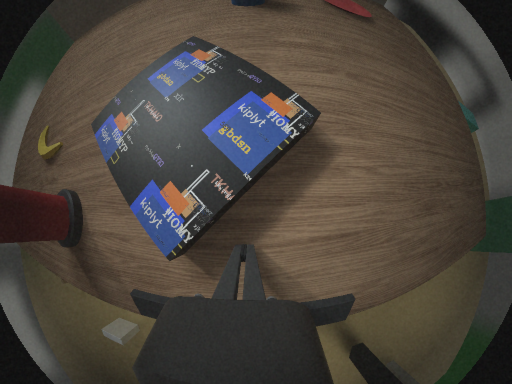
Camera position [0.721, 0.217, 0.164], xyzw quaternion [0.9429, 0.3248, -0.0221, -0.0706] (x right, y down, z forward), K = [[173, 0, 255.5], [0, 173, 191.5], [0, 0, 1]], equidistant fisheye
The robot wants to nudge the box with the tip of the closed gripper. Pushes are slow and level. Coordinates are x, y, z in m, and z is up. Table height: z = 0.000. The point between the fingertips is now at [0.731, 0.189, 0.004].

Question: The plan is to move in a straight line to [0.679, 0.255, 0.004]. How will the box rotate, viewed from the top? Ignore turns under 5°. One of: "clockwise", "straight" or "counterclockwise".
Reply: counterclockwise

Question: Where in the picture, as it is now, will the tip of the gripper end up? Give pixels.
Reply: [245, 158]

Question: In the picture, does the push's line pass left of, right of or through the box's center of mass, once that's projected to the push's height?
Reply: Right of it

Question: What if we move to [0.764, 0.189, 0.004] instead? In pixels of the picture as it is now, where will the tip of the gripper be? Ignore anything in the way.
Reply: [272, 268]
